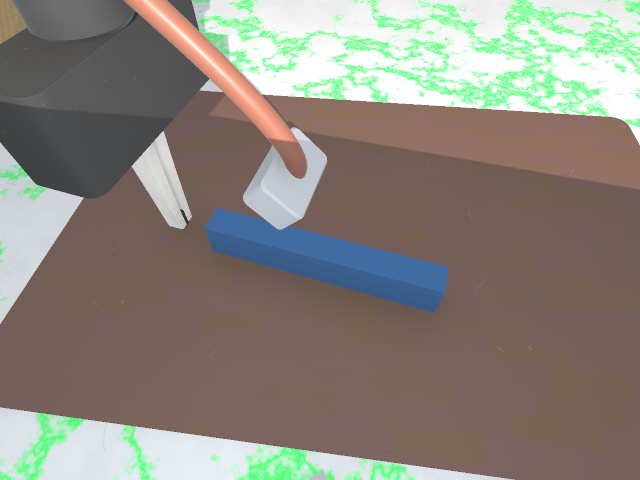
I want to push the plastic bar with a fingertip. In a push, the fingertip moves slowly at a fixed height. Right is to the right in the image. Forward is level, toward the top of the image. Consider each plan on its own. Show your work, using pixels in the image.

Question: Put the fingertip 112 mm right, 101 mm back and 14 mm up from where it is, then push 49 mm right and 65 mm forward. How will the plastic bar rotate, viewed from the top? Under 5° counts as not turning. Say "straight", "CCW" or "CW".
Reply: Center of mass: (321, 258)
Path: (305, 321) to (369, 244)
Looking along the push, its line passes 25 mm right of the center of mass.
Pushing on the right turns it counterclockwise.
Answer: CCW

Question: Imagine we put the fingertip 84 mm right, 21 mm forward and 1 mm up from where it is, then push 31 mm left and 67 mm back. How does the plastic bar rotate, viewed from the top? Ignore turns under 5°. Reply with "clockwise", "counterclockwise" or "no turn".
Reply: Center of mass: (321, 258)
Path: (278, 202) to (234, 265)
Looking along the push, its line passes 62 mm right of the center of mass.
Pushing on the right turns it counterclockwise.
Answer: counterclockwise

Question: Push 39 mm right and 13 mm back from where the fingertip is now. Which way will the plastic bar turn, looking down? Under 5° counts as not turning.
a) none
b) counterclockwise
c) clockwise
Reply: Center of mass: (321, 258)
Path: (180, 221) to (222, 232)
Looking along the push, its line passes 4 mm left of the center of mass.
That leaves almost no lever to turn it.
Answer: a

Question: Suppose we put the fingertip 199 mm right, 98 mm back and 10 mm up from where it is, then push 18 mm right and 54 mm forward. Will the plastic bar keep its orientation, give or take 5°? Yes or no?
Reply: Center of mass: (321, 258)
Path: (430, 320) to (441, 255)
Looking along the push, its line passes 89 mm right of the center of mass.
Pushing on the right turns it counterclockwise.
Answer: No

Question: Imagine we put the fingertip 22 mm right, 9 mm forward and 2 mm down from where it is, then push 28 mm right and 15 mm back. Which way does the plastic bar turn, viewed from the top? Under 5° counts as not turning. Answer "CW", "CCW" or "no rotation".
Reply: Center of mass: (321, 258)
Path: (208, 215) to (238, 227)
The line of the push goes through the center of mass.
That leaves almost no lever to turn it.
Answer: no rotation

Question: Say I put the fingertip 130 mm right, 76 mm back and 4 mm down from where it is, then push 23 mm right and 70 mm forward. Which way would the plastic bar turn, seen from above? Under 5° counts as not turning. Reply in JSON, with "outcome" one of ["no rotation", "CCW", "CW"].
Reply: Center of mass: (321, 258)
Path: (331, 301) to (356, 229)
Looking along the push, its line passes 17 mm right of the center of mass.
Pushing on the right turns it counterclockwise.
Answer: {"outcome": "CCW"}

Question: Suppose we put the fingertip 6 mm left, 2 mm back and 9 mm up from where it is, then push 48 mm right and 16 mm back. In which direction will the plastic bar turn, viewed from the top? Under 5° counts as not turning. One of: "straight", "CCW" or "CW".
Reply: Center of mass: (321, 258)
Path: (170, 216) to (223, 231)
The line of the push goes through the center of mass.
That leaves almost no lever to turn it.
Answer: straight
